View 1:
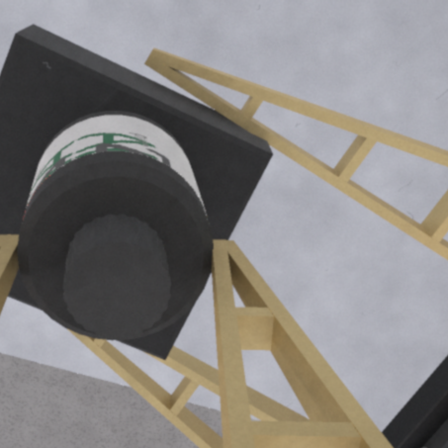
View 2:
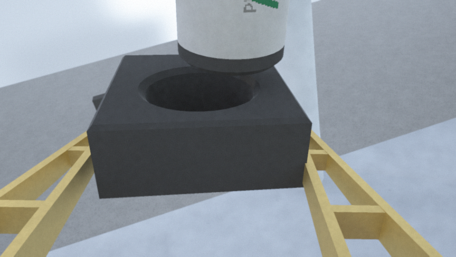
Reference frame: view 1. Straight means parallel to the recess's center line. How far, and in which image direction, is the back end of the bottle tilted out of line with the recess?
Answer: 5° to the right
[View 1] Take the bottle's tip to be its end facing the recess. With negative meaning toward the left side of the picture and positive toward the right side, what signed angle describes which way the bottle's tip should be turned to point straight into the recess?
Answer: +5°
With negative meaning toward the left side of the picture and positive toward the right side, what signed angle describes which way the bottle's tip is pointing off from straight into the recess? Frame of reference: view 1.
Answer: -5°
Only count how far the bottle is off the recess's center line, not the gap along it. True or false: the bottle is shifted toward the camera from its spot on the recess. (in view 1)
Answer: True
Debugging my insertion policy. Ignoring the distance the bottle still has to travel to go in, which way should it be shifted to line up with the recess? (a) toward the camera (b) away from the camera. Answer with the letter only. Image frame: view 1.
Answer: b
